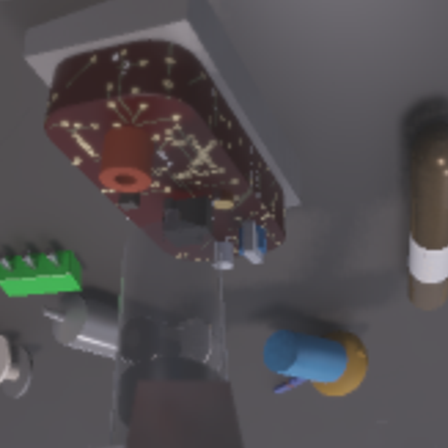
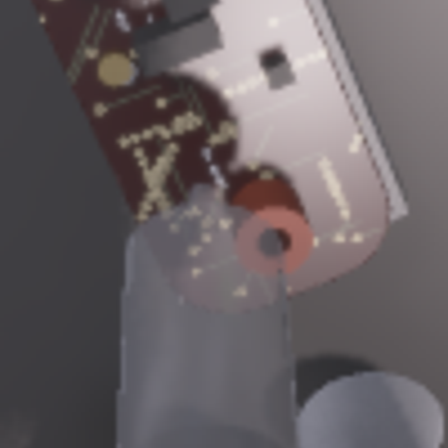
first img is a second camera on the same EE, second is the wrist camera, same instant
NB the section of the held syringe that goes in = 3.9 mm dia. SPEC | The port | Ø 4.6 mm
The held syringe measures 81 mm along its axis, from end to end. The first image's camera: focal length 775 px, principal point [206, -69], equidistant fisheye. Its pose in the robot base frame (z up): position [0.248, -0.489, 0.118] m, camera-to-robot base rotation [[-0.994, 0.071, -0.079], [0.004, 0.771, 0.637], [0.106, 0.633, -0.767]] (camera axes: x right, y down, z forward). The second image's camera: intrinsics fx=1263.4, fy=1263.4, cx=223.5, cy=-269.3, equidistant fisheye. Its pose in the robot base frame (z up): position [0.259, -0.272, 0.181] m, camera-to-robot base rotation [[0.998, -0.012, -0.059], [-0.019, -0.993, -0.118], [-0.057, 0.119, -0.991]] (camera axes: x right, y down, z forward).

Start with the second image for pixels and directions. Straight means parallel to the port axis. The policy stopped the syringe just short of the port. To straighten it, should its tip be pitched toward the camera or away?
Its tip should be pitched away from the camera.
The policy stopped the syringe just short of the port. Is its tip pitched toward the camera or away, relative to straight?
Its tip is pitched toward the camera.
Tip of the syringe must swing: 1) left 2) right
1
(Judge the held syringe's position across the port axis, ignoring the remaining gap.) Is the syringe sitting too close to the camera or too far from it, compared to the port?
Too close
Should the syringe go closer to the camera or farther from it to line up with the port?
Farther
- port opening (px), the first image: [125, 180]
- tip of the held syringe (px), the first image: [172, 213]
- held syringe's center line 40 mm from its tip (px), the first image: [171, 372]
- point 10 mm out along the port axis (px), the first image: [121, 224]
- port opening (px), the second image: [274, 242]
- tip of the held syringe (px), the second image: [203, 191]
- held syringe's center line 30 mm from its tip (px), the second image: [207, 376]
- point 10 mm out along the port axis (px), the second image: [282, 278]
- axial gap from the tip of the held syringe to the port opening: 0.26 cm
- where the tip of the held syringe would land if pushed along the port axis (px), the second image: [202, 183]
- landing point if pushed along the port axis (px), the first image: [173, 202]
